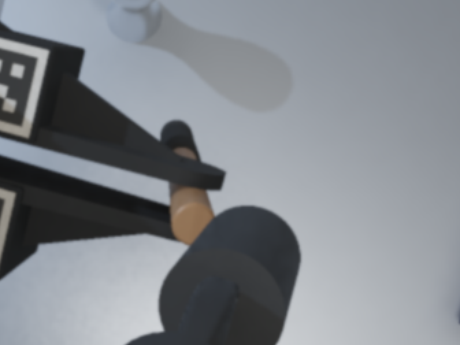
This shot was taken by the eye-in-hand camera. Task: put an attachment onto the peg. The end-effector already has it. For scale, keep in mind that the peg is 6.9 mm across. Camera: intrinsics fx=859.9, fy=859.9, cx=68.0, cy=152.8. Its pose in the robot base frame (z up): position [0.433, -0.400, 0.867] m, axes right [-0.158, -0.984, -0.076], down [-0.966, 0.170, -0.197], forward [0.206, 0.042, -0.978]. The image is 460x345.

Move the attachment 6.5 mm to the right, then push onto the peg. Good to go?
No. That move goes the wrong way. Swing the attachment's rear end 13° to the right, pivoting on its leading end. Move the attachment 6.5 mm to the left. Then slide it straight on.
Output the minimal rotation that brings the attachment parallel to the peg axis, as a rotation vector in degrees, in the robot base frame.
[12, -2, 4]
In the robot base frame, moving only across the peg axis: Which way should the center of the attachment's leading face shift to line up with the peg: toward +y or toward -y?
+y
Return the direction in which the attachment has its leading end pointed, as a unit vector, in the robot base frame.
[0.27, -0.30, -0.92]
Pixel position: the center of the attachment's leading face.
x=248, y=254
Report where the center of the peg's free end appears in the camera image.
x=194, y=225
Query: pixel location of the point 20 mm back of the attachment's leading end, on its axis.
x=226, y=297
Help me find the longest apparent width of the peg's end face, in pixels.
39
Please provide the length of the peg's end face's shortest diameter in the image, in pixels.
38
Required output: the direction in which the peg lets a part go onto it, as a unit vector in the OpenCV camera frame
[0.10, -0.14, 0.99]
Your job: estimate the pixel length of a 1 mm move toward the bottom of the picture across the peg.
6.4
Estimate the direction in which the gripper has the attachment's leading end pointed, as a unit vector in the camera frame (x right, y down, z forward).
[0.32, -0.13, 0.94]
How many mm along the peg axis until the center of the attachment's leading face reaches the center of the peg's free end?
Hard to tell from nearly end-on: roughly 13 to 27 mm. A side view would settle it.
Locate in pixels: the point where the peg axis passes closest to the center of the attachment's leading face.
x=199, y=252
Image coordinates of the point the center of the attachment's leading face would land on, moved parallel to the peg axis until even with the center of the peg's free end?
x=237, y=227
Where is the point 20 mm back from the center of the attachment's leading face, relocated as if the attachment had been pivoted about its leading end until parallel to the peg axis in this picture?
x=268, y=300
